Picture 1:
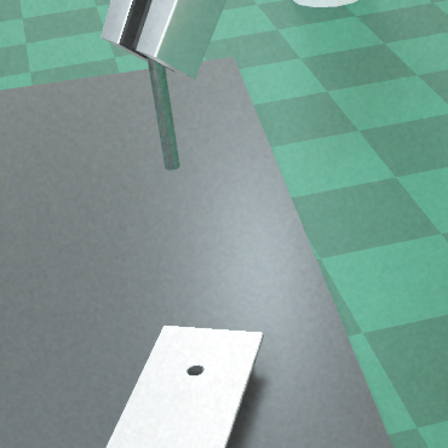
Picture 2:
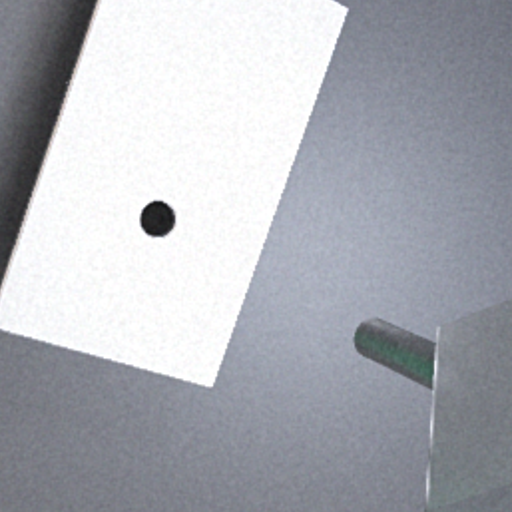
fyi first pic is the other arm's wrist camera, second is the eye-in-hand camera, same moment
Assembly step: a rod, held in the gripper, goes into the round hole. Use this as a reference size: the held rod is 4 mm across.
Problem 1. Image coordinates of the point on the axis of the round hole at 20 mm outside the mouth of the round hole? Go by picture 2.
(210, 241)
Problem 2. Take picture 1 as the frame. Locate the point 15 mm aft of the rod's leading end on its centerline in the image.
(163, 109)
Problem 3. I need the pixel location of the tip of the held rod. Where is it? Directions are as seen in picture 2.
(371, 337)
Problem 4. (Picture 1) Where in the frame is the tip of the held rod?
(172, 166)
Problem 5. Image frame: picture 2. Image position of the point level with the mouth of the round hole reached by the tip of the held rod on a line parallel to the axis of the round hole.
(139, 230)
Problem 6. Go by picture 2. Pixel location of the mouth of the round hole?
(158, 219)
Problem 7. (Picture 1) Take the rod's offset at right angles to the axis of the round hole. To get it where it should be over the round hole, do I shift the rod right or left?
left
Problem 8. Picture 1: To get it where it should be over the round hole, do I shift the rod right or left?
left
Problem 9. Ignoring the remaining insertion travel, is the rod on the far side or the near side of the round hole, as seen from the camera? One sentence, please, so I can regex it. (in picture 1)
It is on the far side.
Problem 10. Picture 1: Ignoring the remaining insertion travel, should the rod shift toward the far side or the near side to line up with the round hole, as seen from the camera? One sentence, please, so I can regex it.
It should shift toward the near side.
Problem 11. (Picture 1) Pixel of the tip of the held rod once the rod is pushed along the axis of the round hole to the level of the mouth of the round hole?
(203, 365)
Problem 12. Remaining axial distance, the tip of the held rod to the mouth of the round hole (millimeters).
68.3 mm
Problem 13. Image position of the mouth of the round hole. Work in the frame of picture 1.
(195, 370)
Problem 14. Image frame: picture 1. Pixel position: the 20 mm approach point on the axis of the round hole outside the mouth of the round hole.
(186, 320)
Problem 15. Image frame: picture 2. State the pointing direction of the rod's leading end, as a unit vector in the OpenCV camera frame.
[-0.54, -0.28, 0.79]
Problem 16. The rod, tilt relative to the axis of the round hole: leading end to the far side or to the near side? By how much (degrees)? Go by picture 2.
0°
